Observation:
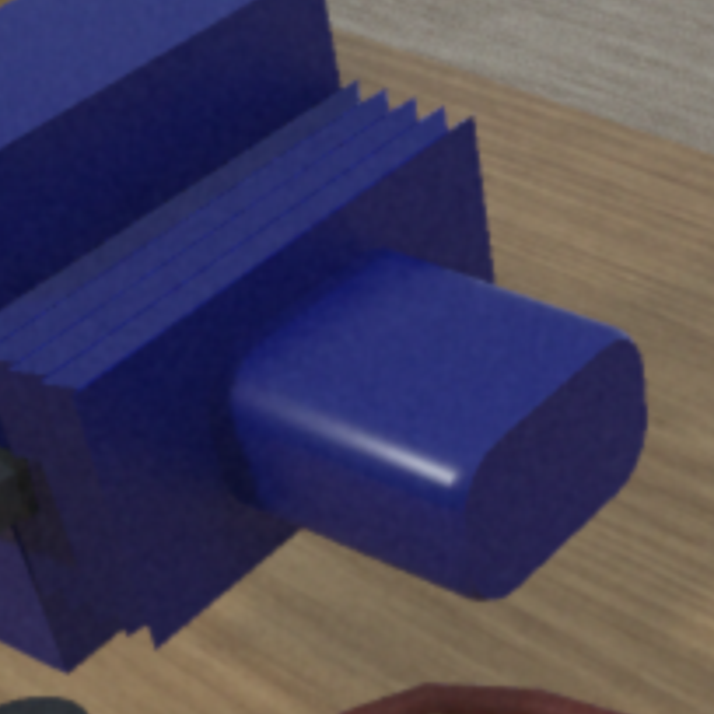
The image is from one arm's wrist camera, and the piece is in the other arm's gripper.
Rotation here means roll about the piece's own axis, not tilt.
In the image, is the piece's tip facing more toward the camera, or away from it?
toward
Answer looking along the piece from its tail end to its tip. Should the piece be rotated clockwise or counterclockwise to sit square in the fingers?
counterclockwise
